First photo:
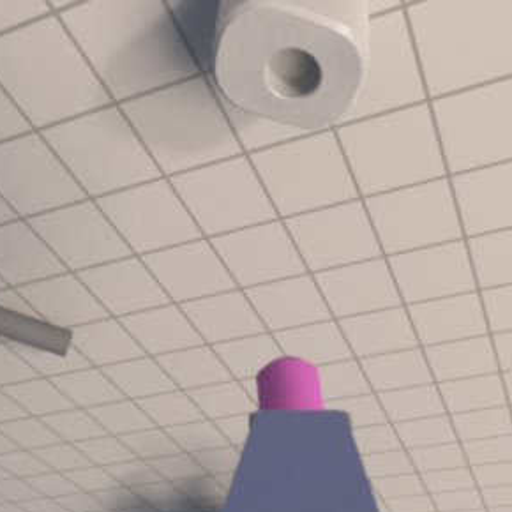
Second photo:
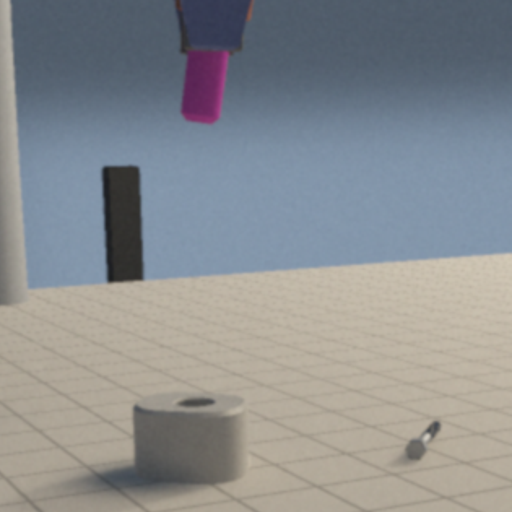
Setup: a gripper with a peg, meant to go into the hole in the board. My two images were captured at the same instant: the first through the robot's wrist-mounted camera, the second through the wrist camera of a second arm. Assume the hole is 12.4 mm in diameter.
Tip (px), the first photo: x=286, y=367
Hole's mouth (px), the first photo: x=292, y=75
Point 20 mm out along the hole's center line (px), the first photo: x=287, y=133
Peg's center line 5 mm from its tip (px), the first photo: x=289, y=391
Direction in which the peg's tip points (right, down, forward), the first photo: [-0.11, -0.87, 0.48]
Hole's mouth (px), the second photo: x=194, y=402
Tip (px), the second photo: x=199, y=122
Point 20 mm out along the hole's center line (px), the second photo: x=192, y=336
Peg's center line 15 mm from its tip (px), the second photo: x=206, y=64
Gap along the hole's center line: 79.6 mm
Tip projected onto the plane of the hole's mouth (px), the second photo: x=204, y=403
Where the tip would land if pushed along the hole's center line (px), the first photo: x=305, y=84
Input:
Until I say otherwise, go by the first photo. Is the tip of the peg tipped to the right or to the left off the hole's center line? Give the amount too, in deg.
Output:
Left, 9°
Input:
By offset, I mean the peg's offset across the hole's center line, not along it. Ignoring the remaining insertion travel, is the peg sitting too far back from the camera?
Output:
Yes.
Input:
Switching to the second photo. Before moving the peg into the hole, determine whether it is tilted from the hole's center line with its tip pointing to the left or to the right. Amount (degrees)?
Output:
Left, 9°
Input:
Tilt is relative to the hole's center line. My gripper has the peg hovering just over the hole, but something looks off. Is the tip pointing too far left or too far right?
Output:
Too far left.
